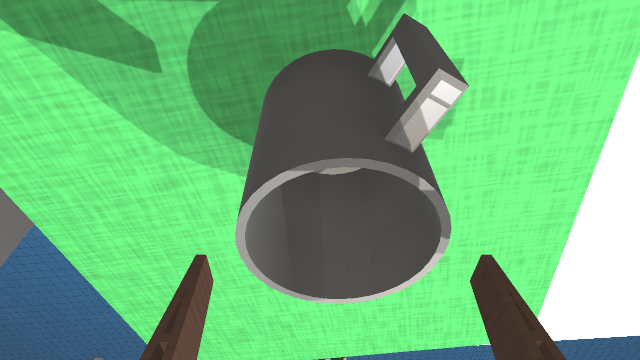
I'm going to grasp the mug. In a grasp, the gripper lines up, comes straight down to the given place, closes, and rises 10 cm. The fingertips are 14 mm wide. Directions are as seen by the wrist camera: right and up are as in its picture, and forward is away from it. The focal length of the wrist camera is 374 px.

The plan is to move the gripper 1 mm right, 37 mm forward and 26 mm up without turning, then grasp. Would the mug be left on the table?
No

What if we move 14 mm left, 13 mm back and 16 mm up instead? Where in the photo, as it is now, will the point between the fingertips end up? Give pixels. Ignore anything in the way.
[298, 223]

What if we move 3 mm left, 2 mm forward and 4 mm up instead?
[333, 255]
